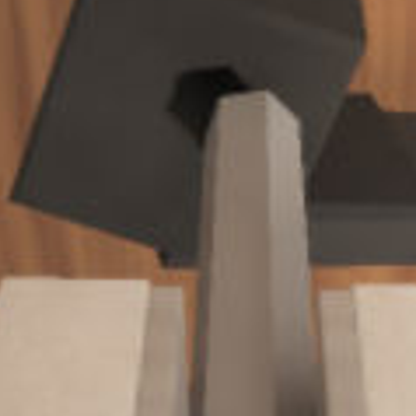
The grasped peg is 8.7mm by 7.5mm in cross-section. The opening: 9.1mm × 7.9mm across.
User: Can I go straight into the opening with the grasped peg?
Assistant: No. Tilt the grasped peg's tail end 3° farther from the camera, pivoting on its tip. Shift the grasped peg 3.9 mm left. Then guide it straight in.

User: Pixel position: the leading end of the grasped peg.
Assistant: (252, 127)

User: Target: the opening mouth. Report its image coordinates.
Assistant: (211, 106)

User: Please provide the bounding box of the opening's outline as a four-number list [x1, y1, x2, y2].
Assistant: [167, 69, 256, 143]

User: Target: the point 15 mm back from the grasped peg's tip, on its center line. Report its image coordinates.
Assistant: (252, 248)

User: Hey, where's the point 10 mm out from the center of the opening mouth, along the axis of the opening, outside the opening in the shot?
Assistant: (205, 181)

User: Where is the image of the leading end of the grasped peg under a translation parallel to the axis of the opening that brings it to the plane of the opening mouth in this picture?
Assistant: (252, 107)

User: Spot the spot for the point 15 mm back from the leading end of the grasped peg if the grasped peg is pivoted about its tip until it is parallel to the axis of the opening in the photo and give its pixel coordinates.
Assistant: (248, 254)
